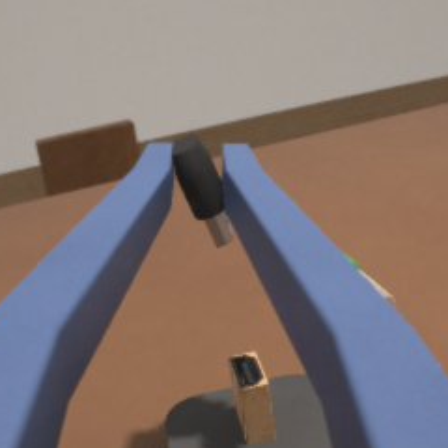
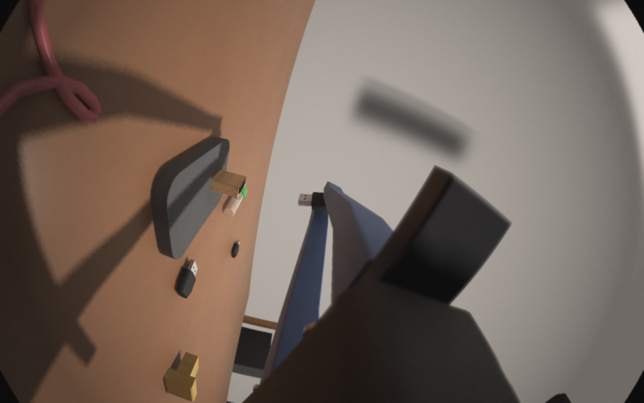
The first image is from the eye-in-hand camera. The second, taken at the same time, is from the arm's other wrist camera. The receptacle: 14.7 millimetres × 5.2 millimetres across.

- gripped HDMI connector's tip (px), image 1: [224, 234]
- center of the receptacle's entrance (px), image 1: [247, 370]
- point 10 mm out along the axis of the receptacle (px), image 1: [242, 340]
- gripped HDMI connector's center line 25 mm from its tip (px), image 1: [185, 148]
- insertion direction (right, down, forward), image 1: [0.17, 0.95, 0.24]
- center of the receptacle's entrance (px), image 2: [242, 186]
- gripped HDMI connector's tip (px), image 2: [299, 200]
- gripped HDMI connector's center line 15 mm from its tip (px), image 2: [320, 201]
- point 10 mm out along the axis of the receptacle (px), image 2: [255, 190]
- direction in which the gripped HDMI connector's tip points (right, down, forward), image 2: [-1.00, -0.06, -0.03]
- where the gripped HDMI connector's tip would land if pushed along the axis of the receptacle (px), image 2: [243, 185]
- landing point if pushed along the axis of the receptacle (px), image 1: [245, 364]

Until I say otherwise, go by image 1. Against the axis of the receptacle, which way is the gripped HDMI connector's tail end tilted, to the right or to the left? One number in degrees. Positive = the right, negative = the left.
-14

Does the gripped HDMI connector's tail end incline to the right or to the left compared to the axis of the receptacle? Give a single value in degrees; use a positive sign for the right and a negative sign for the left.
-14

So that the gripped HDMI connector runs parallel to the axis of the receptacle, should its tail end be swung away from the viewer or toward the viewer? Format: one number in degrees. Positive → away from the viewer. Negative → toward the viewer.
+3

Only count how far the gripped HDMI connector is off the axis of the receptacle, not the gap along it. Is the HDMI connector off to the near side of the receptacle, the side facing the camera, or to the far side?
far

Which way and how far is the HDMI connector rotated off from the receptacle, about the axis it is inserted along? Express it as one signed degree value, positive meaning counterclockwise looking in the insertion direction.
-8°

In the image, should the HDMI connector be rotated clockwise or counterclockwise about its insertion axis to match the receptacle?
counterclockwise

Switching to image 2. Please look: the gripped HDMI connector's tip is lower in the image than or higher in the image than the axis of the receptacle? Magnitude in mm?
higher, 1 mm

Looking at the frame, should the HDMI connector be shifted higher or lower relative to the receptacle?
Lower
